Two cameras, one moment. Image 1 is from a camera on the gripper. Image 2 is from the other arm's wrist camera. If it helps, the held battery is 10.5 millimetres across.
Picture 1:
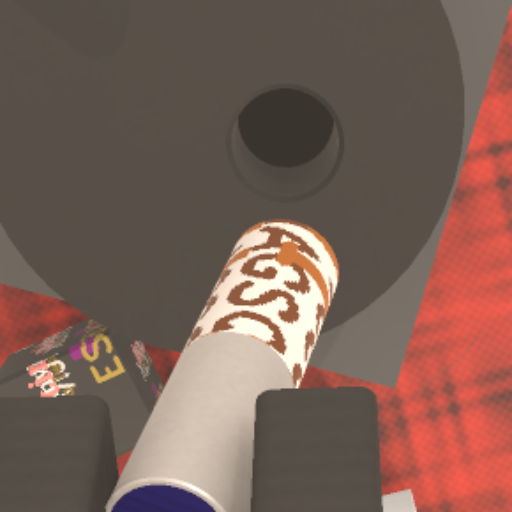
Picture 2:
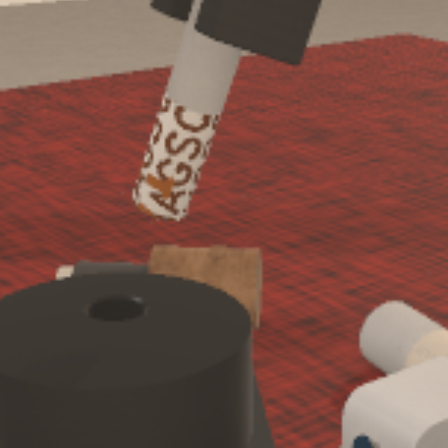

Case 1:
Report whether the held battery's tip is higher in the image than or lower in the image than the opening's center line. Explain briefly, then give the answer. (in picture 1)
Tip at (286, 266), opening at (285, 143)
Gap along the axis ≈ 18.8 mm
Pushed straight in, it lands at (286, 230)
Its miss has a component of 86.9 px down in the image
Scale that way ≈ 9.4 px/mm
Offset = 86.9 / 9.4 = 9.2 mm
Final answer: Lower

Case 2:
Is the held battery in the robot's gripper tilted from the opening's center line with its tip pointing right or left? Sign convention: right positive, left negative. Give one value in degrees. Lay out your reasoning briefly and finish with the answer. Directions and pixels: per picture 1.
Tip at (286, 266)
30 mm back along its center line: (212, 436)
If it were straight, that would be at (284, 343)
The difference has a component of 74.7 px left
At about 12.37 px/mm, that's 74.7 / 12.37 = 6.0 mm
Its back end leans asin(6.0 / 30) = 12° that way, so its tip points right
Final answer: 12

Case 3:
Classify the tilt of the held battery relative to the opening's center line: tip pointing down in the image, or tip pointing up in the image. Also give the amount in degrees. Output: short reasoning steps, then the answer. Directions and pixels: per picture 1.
Tip at (286, 266)
30 mm back along its center line: (212, 436)
If it were straight, that would be at (284, 343)
The difference has a component of 97.8 px down in the image
At about 11.89 px/mm, that's 97.8 / 11.89 = 8.2 mm
Its back end leans asin(8.2 / 30) = 16° that way, so its tip points up in the image
Final answer: 16° up

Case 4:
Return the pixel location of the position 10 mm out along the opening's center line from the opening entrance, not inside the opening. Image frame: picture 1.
(284, 157)

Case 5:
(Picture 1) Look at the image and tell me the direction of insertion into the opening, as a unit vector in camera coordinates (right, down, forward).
[-0.02, -0.32, 0.95]

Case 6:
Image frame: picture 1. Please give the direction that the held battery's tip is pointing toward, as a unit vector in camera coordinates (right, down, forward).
[0.18, -0.56, 0.81]

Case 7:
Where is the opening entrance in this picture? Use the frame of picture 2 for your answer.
(116, 307)

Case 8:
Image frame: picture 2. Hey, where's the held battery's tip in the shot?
(158, 208)

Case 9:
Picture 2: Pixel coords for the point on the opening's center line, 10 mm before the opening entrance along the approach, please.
(113, 259)

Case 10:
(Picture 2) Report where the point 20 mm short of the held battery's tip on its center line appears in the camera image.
(190, 110)

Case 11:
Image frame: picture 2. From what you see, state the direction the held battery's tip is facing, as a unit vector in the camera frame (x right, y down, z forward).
[-0.35, 0.80, 0.49]

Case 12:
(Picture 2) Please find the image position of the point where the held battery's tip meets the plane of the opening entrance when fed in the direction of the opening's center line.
(162, 300)

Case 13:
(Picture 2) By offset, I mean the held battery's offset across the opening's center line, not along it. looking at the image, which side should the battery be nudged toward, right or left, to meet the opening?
left
